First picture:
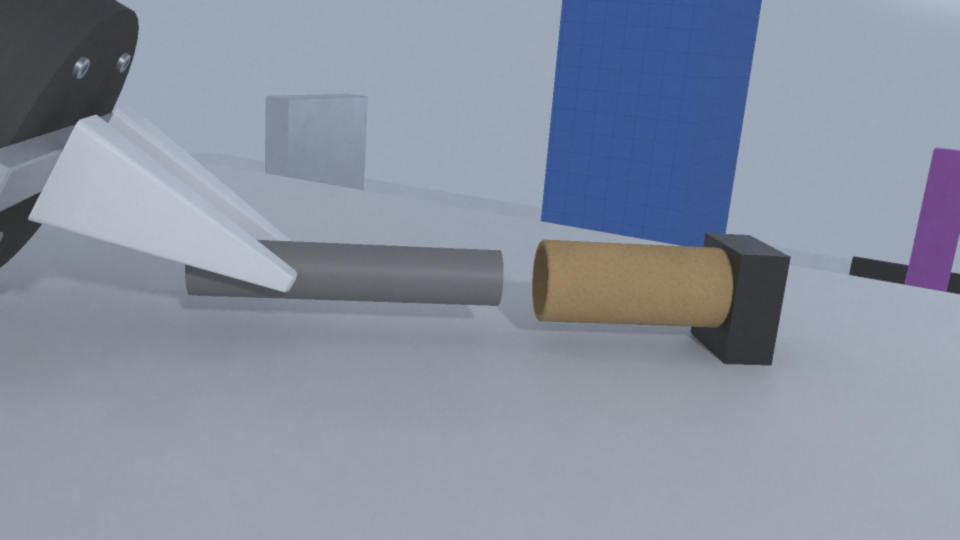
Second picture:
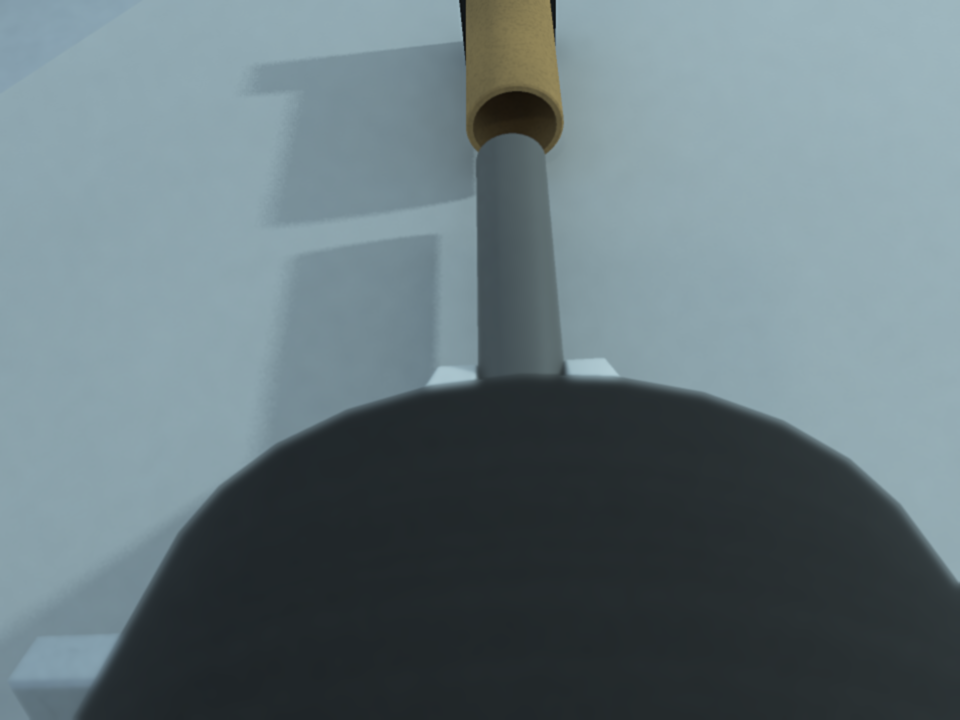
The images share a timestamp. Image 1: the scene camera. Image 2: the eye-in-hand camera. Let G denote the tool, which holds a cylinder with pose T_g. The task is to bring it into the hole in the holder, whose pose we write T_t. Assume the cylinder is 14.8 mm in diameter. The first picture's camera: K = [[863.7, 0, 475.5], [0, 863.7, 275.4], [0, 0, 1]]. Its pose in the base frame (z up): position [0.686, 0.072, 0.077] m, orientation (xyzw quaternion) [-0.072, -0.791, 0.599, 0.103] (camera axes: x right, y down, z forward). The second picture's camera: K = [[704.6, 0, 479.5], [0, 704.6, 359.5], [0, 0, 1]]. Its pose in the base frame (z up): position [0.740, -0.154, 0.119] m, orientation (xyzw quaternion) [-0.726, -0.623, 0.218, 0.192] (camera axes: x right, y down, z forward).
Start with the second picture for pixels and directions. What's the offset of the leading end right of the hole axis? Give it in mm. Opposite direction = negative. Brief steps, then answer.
Leading end at [510, 161], hole at [514, 127]
Gap along the axis ≈ 10.9 mm
Pushed straight in, it lands at [509, 128]
Its miss has a component of 5.7 px left
Scale that way ≈ 4.52 px/mm
Offset = 5.7 / 4.52 = 1.3 mm
So: -1.3
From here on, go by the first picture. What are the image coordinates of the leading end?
[498, 278]
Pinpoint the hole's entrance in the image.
[540, 280]
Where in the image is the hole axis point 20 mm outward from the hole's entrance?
[465, 277]
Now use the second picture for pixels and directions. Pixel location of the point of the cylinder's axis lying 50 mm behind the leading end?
[520, 357]
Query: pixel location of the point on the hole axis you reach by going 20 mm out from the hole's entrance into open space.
[518, 190]
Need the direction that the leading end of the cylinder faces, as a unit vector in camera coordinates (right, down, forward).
[-0.01, -0.84, 0.55]
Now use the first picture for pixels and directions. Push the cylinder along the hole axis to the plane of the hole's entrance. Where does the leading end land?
[539, 279]
